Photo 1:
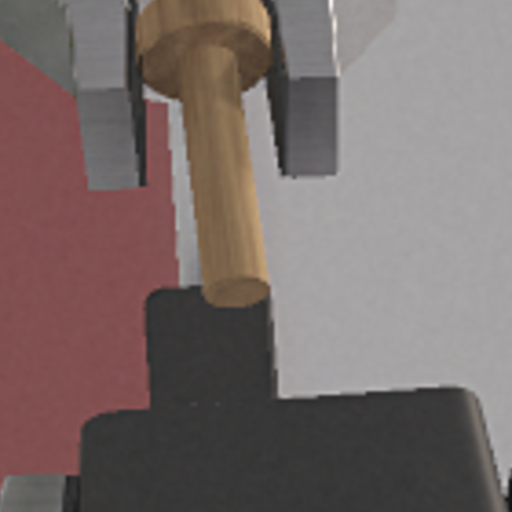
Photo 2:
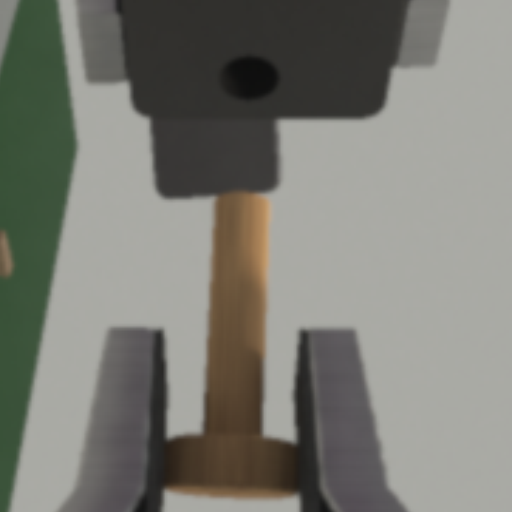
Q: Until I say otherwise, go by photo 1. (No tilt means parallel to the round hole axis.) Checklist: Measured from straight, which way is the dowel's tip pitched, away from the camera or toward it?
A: The tip is pitched 18° away from the camera.
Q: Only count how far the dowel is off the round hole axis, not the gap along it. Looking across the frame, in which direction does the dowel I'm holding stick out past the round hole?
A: To the left.
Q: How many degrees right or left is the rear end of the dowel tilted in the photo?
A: 2° left.
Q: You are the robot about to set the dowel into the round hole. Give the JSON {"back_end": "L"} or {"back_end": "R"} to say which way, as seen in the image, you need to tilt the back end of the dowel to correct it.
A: {"back_end": "R"}
